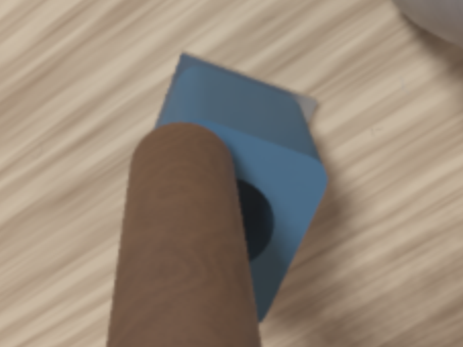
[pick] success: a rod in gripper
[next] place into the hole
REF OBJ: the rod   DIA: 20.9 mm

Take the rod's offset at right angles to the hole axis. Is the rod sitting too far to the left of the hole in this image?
Yes
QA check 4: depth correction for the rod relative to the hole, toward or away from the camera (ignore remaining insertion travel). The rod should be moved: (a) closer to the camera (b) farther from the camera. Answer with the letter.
b
